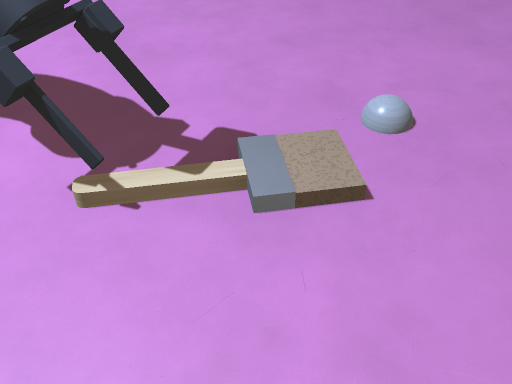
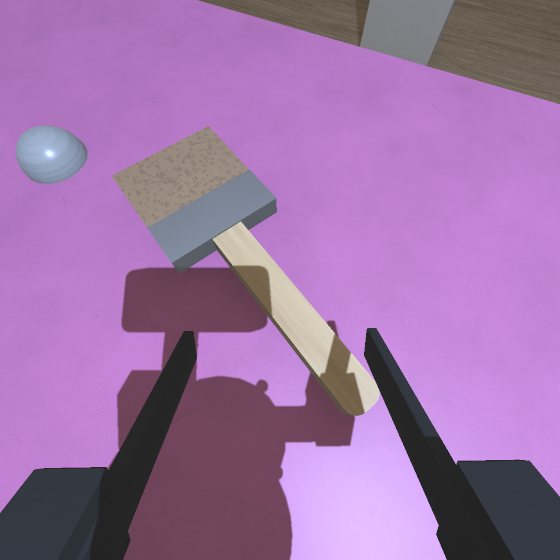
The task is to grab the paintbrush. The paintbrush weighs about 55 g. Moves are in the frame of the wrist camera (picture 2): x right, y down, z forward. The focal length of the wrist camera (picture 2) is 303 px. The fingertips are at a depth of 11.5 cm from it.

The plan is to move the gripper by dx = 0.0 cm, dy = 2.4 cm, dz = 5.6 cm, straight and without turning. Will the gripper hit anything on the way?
Yes.
